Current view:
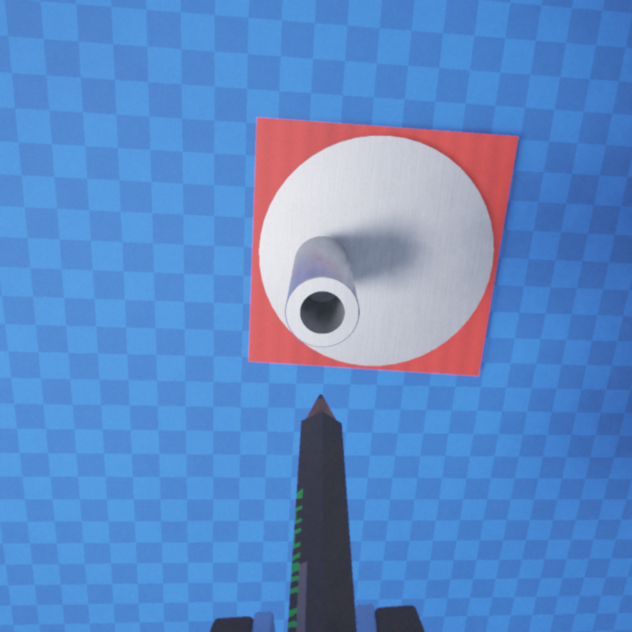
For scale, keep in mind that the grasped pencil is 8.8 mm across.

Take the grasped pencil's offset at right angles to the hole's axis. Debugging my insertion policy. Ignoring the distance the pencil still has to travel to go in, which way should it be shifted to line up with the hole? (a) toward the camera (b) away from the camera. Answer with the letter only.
a
